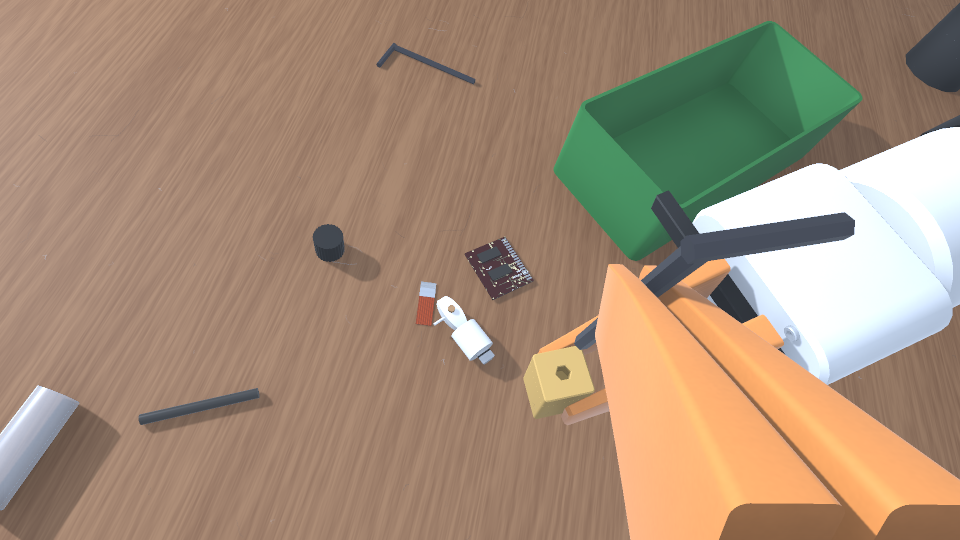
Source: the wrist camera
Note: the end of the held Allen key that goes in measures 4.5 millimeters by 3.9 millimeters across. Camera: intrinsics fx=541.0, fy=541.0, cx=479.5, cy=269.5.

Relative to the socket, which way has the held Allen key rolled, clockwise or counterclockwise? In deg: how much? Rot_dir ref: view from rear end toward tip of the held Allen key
clockwise, 2°

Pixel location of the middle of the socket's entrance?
[563, 372]

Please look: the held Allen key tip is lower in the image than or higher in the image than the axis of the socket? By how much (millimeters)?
higher, 4 mm

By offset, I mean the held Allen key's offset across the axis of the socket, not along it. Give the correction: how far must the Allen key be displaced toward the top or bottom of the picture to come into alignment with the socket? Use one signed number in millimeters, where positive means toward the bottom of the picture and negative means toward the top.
+4 mm

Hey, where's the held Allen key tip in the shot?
[581, 342]

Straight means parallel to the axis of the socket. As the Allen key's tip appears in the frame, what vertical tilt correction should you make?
Tip tilted down

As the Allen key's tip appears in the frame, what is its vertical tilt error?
Tip tilted up

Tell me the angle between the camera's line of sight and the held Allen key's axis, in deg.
19°

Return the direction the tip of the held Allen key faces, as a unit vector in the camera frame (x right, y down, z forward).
[-0.08, 0.33, 0.94]

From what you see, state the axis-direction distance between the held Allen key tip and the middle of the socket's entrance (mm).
17 mm

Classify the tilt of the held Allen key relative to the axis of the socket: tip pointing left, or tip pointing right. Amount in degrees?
left, 2°

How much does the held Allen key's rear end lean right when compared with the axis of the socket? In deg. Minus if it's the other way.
+2

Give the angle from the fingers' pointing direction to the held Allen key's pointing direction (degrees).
46°

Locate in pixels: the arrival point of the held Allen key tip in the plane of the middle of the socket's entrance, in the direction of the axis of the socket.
[569, 361]

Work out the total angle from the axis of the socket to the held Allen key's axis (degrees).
8°
